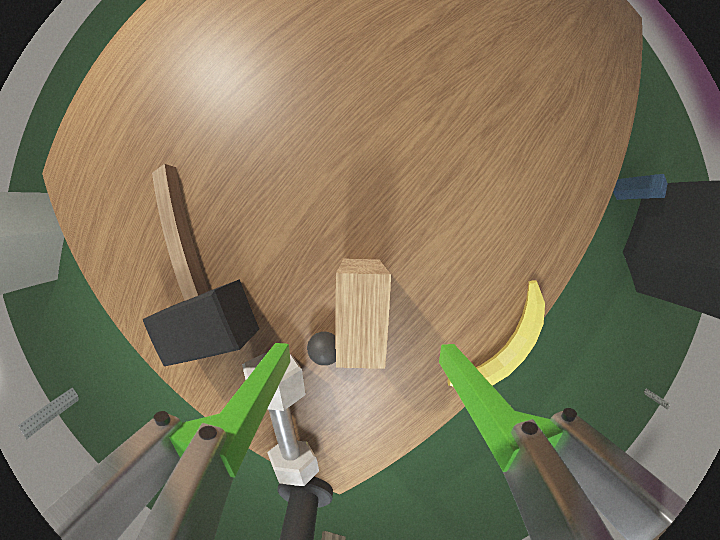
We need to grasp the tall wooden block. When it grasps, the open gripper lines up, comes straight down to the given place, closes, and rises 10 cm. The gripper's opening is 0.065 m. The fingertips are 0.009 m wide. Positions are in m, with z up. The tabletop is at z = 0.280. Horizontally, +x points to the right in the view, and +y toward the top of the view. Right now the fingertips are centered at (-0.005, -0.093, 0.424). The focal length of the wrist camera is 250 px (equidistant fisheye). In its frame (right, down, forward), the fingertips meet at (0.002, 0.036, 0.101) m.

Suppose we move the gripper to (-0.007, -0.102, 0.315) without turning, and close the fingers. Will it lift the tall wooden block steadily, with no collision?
Yes

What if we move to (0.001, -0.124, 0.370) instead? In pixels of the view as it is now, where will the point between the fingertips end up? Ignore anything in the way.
(372, 357)

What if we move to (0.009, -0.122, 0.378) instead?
(385, 360)

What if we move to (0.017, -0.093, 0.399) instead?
(406, 332)

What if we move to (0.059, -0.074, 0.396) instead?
(480, 292)

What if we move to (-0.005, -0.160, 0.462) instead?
(366, 514)

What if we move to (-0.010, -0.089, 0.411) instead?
(353, 335)

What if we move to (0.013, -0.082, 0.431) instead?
(412, 337)
